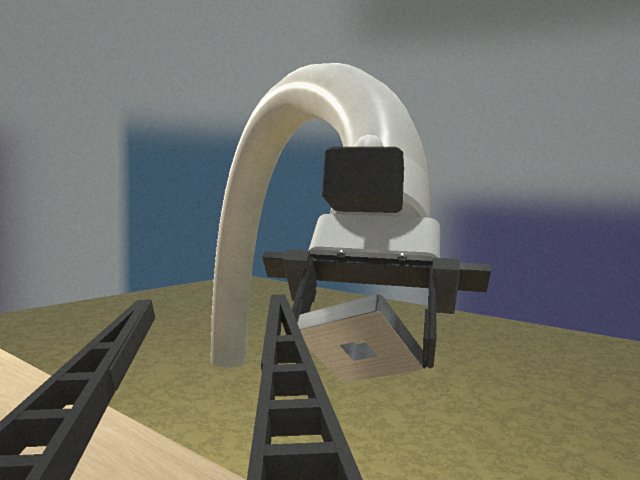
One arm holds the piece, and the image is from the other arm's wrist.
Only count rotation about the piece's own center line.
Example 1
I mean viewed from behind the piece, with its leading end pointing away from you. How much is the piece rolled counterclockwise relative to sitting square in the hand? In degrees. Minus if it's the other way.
-27
